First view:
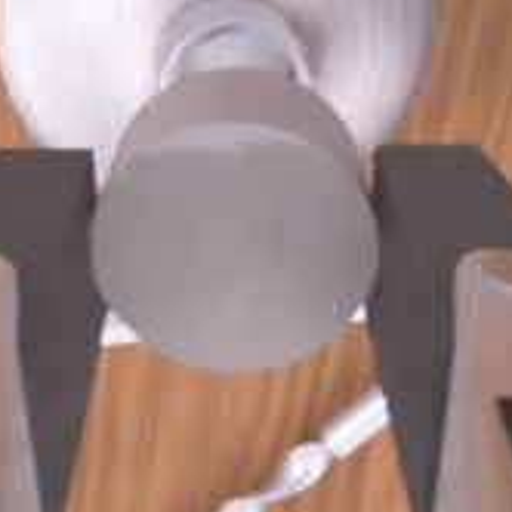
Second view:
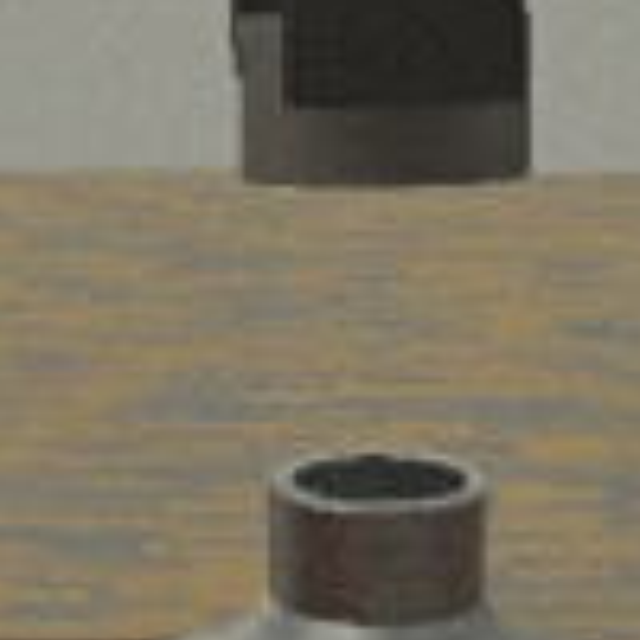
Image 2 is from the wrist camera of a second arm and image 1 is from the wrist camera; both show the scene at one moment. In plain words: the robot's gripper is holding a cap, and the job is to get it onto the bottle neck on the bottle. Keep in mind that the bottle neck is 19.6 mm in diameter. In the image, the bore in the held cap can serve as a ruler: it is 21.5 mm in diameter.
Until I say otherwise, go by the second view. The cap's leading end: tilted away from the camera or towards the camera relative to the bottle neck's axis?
Towards

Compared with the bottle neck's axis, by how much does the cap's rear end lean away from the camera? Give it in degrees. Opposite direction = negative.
+7

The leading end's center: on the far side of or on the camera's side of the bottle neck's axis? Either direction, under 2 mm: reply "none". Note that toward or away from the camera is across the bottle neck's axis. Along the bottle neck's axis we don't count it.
Far side

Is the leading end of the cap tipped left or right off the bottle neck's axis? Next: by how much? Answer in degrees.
Right, 1°
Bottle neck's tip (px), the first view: (237, 95)
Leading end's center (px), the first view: (236, 185)
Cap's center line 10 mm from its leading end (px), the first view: (234, 233)
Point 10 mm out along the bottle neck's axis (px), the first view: (245, 125)
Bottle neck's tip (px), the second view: (379, 479)
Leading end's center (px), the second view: (384, 178)
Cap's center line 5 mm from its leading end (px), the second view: (384, 120)
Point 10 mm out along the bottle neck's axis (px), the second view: (381, 370)
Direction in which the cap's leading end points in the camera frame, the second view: [0.02, 0.97, 0.23]
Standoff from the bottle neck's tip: 0.027 m
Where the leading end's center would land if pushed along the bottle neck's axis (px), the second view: (378, 471)
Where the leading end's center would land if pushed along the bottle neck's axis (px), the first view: (217, 93)
